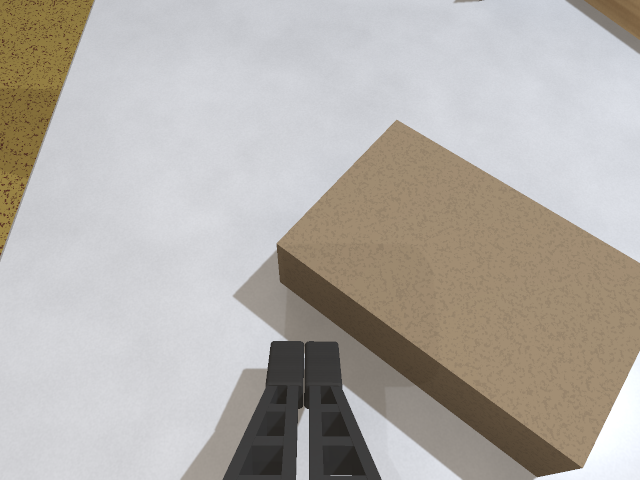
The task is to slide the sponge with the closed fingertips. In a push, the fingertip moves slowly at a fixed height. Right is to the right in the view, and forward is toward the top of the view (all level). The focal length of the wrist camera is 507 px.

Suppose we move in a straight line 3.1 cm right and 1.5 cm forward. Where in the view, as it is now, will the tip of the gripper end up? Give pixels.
[406, 305]

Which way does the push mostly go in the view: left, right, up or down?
right

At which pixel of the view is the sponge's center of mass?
[460, 282]

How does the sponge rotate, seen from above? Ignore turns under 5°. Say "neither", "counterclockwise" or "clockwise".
neither

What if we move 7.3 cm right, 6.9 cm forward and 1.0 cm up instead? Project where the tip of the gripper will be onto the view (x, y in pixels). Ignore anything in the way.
[516, 152]

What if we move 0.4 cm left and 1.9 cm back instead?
[288, 420]
